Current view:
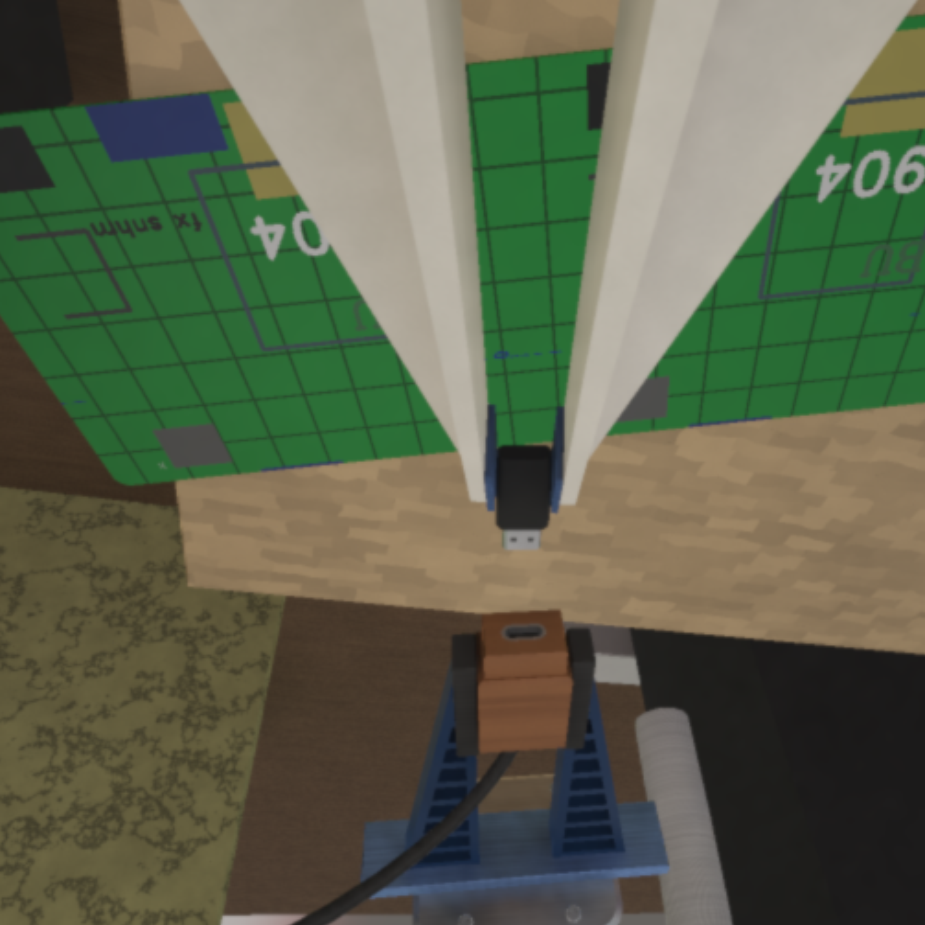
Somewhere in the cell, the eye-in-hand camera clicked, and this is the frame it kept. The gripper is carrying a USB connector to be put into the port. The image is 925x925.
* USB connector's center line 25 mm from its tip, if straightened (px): [524, 454]
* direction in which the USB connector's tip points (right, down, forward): [-0.03, 0.76, 0.65]
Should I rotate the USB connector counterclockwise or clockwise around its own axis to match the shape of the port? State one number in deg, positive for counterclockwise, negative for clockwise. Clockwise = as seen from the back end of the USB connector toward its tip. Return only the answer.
2
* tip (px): [521, 546]
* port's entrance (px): [523, 632]
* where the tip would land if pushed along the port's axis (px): [519, 617]
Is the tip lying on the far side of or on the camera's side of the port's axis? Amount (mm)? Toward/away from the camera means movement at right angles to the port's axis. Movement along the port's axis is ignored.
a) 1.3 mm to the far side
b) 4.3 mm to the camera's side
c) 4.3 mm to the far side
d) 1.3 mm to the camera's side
c
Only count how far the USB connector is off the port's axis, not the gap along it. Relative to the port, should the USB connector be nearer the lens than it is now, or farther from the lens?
Nearer
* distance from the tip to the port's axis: 4.4 mm
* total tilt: 0°
